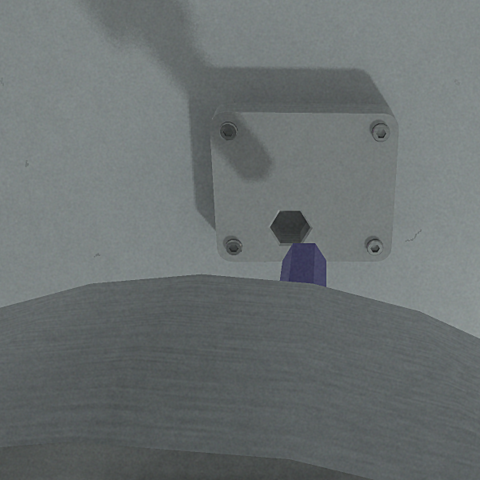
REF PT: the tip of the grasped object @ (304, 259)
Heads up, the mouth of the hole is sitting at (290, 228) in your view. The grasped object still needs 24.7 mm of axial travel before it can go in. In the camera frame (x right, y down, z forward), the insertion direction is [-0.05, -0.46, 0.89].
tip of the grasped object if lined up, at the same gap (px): (289, 261)
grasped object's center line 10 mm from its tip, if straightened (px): (304, 275)
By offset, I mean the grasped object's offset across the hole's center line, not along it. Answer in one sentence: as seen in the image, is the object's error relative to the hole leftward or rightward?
Its error is rightward.
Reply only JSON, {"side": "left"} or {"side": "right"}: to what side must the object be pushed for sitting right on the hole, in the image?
{"side": "left"}
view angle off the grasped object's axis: 25 degrees
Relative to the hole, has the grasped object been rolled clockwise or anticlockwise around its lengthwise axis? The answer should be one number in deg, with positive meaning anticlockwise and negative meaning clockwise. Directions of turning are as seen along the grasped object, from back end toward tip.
1
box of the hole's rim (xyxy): [271, 211, 309, 244]
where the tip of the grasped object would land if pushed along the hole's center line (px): (303, 226)
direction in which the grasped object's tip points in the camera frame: [-0.01, -0.45, 0.89]
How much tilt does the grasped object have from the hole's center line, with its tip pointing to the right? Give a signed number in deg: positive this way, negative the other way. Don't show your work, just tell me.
2
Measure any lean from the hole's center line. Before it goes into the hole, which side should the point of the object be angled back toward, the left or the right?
It should be angled back toward the left.
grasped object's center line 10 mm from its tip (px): (303, 274)
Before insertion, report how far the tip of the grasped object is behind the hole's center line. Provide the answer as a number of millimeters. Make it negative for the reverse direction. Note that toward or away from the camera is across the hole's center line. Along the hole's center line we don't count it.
-0.5
